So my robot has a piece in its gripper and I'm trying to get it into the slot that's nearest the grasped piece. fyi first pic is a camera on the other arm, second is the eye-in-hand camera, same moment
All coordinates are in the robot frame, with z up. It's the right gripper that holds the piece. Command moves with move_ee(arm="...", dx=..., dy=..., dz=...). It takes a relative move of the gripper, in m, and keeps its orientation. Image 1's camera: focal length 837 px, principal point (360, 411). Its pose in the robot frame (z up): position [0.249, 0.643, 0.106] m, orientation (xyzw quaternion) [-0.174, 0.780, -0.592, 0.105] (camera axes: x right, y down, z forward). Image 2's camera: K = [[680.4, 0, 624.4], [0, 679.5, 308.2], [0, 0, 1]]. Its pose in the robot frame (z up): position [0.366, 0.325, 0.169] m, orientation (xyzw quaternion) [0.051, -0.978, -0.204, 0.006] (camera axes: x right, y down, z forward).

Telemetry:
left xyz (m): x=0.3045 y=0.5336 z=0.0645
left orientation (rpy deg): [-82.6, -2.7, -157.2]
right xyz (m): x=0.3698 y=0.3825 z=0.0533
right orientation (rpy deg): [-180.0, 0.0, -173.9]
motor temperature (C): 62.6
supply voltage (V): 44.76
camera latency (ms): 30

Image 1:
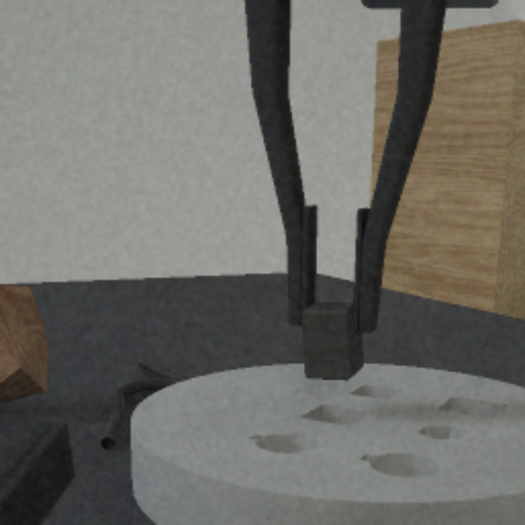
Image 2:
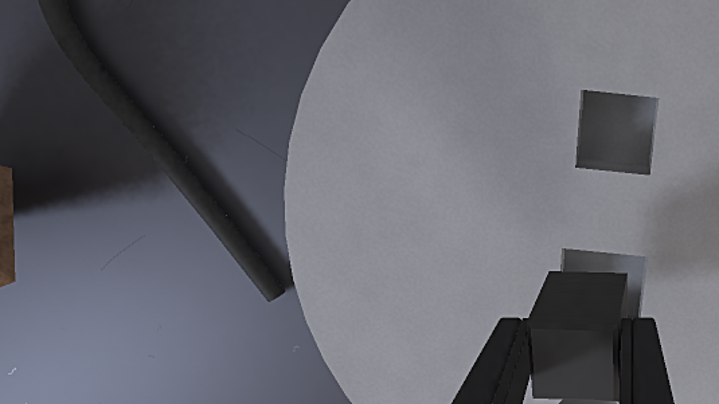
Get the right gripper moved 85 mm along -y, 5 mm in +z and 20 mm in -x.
move_ee(arm="right", dx=-0.0200, dy=-0.0850, dz=0.0050)
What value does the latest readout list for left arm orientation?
[-82.6, -2.7, -157.2]
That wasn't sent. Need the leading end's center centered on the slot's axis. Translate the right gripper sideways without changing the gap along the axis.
move_ee(arm="right", dx=-0.0021, dy=0.0025, dz=0.0000)
